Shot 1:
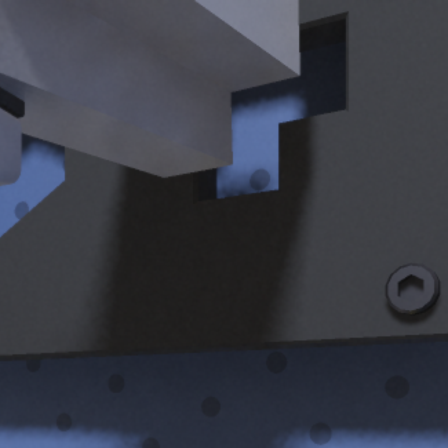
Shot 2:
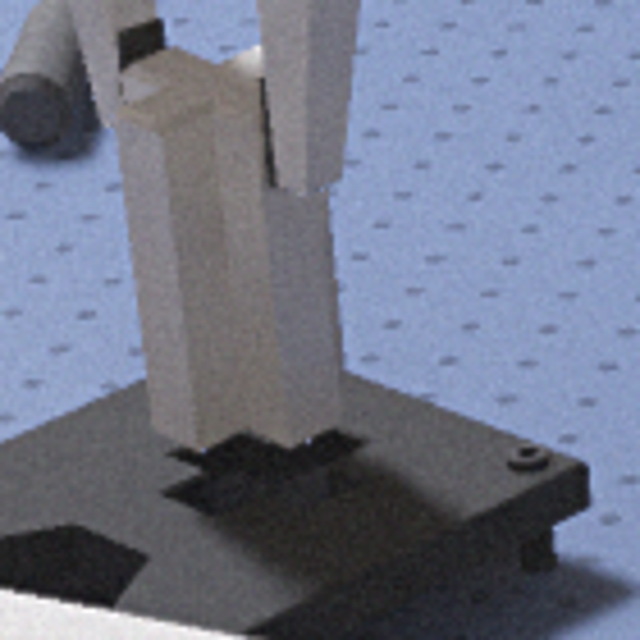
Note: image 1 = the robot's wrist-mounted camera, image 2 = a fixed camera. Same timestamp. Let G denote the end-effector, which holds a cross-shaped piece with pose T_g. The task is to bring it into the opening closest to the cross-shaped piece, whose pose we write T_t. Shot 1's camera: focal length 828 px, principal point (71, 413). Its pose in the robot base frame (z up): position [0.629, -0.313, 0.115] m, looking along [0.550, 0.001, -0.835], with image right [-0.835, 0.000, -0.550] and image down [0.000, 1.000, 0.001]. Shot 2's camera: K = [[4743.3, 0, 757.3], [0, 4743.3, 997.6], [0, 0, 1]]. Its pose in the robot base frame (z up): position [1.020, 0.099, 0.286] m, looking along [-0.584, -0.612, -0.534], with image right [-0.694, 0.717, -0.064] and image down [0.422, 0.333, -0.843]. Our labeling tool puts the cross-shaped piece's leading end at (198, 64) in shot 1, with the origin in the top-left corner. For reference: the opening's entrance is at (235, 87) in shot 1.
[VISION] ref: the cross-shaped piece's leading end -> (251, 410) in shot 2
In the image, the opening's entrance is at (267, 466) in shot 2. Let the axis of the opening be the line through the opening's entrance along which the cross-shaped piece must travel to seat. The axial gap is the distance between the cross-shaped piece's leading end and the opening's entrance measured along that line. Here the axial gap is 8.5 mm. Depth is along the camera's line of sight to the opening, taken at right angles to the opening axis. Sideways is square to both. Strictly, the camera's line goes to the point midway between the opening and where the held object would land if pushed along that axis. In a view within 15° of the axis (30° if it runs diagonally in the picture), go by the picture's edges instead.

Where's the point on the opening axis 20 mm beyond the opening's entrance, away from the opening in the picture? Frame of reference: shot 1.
(164, 26)

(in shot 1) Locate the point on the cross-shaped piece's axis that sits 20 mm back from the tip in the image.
(108, 11)

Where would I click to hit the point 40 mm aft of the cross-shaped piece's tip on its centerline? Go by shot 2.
(220, 133)

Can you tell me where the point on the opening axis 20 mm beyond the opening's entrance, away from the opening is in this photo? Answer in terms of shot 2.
(249, 327)

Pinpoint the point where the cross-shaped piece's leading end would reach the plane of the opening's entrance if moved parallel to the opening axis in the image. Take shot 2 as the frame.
(258, 469)

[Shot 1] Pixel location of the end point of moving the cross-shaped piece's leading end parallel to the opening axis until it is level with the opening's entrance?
(226, 87)

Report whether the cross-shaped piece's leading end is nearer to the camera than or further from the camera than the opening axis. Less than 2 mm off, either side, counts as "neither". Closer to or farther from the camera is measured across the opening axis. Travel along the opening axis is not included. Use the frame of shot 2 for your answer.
neither

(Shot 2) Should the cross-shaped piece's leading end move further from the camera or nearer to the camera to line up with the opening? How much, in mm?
further, 0.6 mm

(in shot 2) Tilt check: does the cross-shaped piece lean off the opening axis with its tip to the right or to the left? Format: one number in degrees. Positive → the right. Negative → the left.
-1

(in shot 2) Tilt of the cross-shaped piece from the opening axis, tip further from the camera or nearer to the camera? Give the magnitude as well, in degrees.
further, 5 degrees

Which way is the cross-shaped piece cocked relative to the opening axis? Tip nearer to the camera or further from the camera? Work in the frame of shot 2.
further

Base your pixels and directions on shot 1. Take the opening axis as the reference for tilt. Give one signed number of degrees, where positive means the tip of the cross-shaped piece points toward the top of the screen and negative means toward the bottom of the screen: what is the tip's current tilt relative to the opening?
5

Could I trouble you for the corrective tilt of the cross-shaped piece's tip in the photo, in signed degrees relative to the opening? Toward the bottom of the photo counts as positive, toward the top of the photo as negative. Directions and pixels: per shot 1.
+5°

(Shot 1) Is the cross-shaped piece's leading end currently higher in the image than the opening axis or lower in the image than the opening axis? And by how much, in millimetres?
lower, 0.7 mm

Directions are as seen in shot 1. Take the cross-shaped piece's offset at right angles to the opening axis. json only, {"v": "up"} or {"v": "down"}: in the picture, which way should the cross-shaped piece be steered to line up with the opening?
{"v": "up"}
